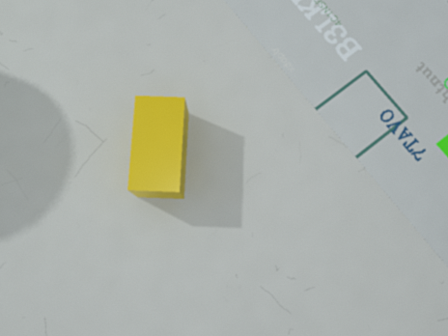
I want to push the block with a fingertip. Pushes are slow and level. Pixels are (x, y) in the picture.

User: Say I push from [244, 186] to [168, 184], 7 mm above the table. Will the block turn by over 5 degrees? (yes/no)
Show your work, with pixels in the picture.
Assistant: In the picture, it goes mostly left.
The center of mass is at [160, 148].
The push's line passes below the center of mass.
Pushing left, below the center of mass, turns it clockwise.
Answer: yes
